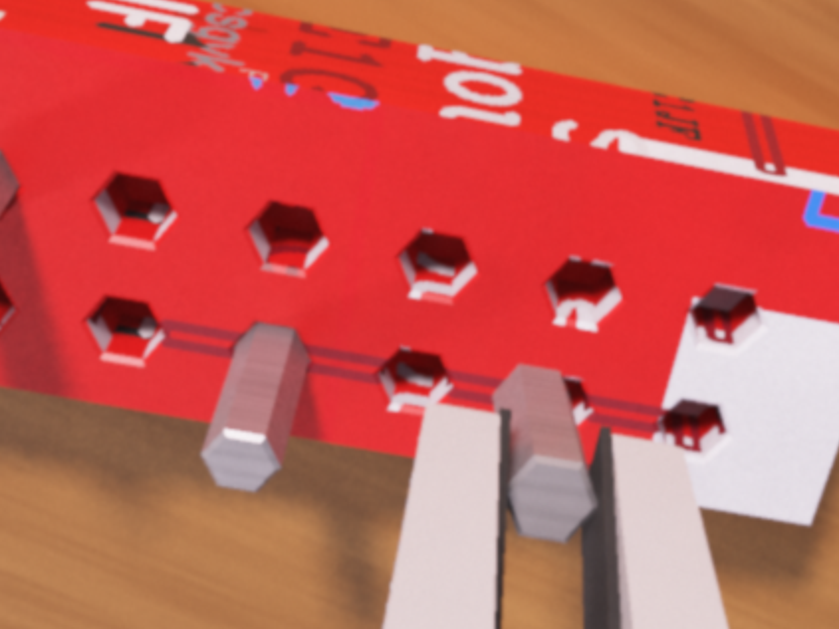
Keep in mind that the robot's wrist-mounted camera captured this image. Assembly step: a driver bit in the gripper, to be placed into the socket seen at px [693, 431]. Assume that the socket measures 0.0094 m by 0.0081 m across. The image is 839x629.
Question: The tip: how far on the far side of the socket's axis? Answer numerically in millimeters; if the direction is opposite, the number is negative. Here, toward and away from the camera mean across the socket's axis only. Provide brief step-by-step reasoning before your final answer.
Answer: Tip at (532, 399), socket at (693, 431)
Gap along the axis ≈ 22.5 mm
Pushed straight in, it lands at (535, 301)
Its miss has a component of 138.6 px towards the camera
Scale that way ≈ 6.93 px/mm
Offset = 138.6 / 6.93 = 20.0 mm
Answer: -20.0
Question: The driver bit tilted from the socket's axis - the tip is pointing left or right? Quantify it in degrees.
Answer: 5 degrees left
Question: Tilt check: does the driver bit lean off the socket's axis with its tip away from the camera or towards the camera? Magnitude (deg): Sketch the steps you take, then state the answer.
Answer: If it were straight, the driver bit would be seen about 32° from end-on
It's seen about 16° from end-on
Its rear end leans 32 - 16 = 16° towards the camera, so its tip points away from the camera
Answer: 16 degrees away
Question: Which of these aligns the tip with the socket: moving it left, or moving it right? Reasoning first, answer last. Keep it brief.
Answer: Tip at (532, 399), socket at (693, 431)
Gap along the axis ≈ 22.5 mm
Pushed straight in, it lands at (535, 301)
Its miss has a component of 150.2 px left
Scale that way ≈ 8.07 px/mm
Offset = 150.2 / 8.07 = 18.6 mm
Answer: Right
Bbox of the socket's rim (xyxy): [658, 402, 727, 459]
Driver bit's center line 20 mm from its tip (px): (542, 454)
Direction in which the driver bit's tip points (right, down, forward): [-0.08, -0.26, 0.96]
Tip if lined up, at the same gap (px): (706, 537)
